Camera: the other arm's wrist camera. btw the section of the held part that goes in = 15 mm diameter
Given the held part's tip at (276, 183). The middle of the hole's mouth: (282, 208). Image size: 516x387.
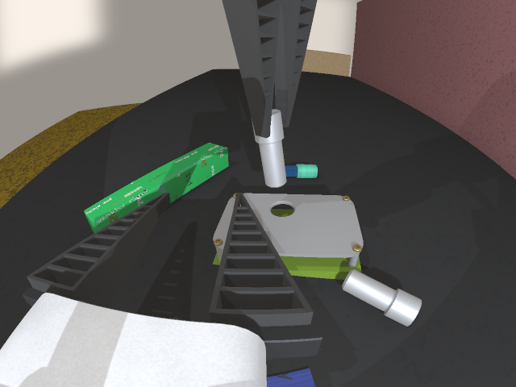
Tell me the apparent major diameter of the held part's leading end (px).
16 px

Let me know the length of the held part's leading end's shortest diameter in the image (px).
8 px

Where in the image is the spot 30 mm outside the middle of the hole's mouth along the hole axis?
(281, 173)

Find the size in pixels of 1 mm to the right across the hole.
1.3

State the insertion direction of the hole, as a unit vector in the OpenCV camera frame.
[0.08, 0.83, 0.55]

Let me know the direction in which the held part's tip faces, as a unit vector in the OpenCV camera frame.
[0.16, 0.85, 0.50]

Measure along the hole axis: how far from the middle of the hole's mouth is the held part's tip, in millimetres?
22.1 mm

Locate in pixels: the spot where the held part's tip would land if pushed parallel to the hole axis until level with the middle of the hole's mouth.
(277, 208)

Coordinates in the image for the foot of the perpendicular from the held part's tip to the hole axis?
(281, 183)

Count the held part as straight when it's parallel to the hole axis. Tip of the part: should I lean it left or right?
Left.

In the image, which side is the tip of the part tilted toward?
Right

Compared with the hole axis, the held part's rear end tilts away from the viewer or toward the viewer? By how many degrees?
away, 2°
